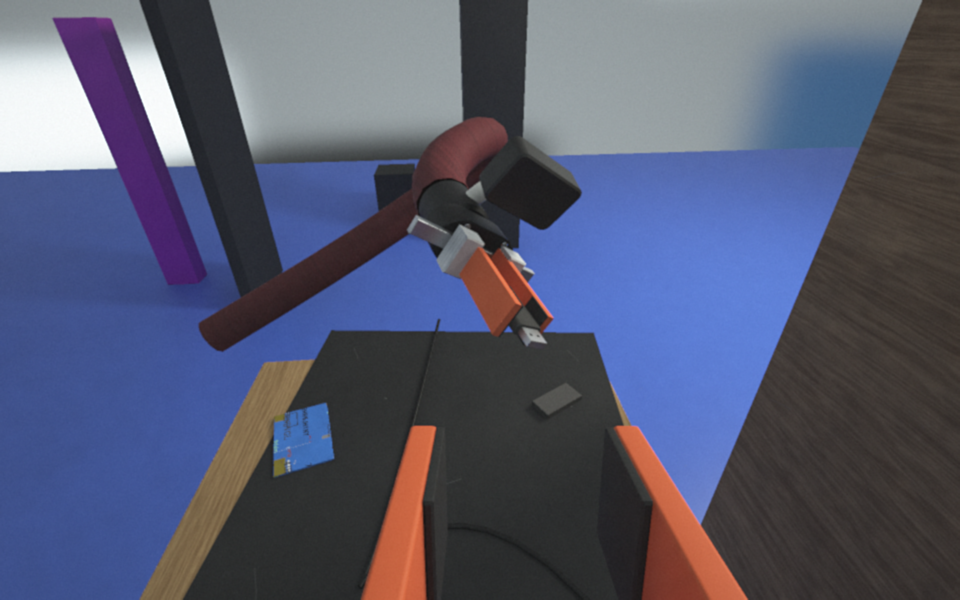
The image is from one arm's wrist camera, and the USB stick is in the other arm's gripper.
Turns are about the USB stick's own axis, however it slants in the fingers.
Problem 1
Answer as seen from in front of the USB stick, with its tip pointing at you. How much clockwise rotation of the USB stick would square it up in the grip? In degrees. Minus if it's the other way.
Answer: 7

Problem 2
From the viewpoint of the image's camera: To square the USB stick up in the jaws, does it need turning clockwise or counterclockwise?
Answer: clockwise

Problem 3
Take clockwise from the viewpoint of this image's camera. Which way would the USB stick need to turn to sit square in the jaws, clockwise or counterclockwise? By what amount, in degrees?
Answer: clockwise, 7°

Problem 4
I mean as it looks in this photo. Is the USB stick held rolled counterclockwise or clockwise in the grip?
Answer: counterclockwise
